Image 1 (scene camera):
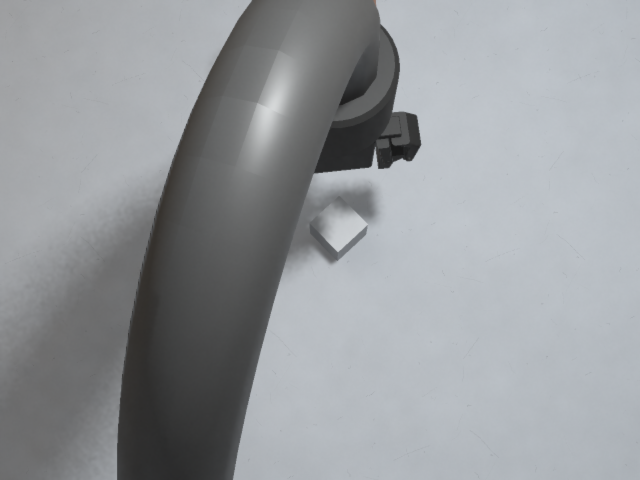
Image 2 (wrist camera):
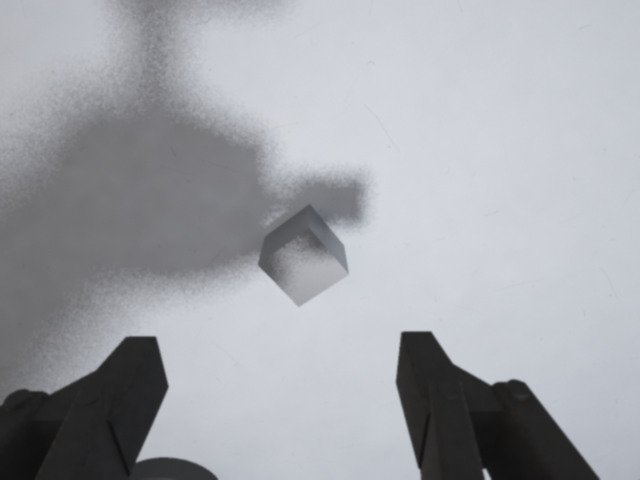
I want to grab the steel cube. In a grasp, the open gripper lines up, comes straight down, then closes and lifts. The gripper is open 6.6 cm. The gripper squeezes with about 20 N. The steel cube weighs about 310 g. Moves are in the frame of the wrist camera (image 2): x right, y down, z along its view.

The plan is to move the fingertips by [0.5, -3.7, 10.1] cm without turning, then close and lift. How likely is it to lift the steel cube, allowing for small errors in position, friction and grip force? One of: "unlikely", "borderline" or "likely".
borderline
